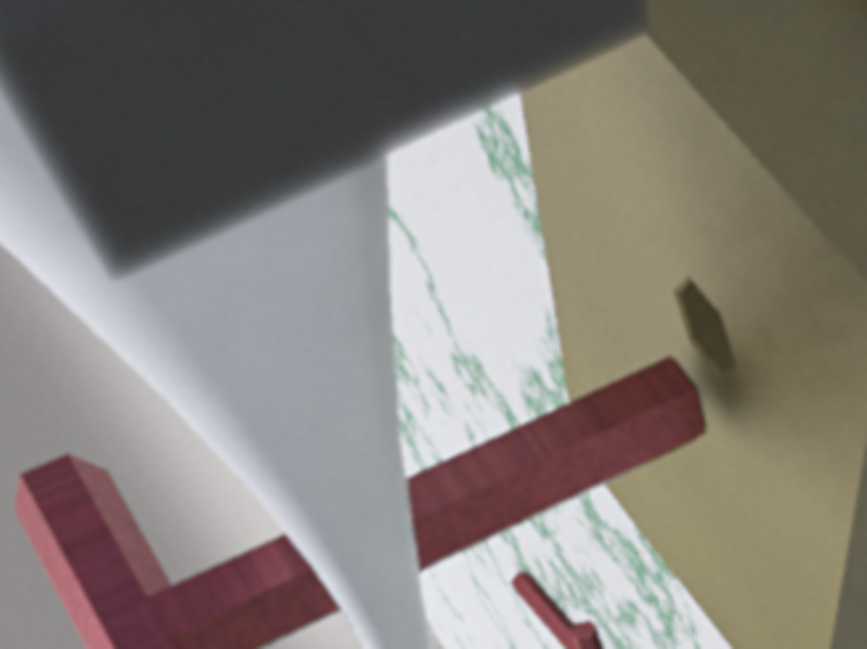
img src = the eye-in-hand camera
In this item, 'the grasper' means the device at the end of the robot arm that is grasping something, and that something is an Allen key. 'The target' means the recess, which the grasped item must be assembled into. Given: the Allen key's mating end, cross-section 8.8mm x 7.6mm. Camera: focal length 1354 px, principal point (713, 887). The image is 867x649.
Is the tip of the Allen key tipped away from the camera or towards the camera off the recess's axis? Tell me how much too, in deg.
Away, 1°
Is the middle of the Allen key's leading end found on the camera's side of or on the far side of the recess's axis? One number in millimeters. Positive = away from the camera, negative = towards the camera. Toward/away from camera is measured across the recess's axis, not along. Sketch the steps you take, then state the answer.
Tip at (686, 397), recess at (704, 329)
Gap along the axis ≈ 2.5 mm
Pushed straight in, it lands at (707, 385)
Its miss has a component of 22.8 px away from the camera
Scale that way ≈ 3.89 px/mm
Offset = 22.8 / 3.89 = 5.9 mm
Final answer: +5.9
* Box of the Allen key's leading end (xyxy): [666, 360, 706, 433]
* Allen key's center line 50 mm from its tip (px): (192, 630)
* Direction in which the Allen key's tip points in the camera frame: [0.85, -0.48, 0.22]
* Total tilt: 5°
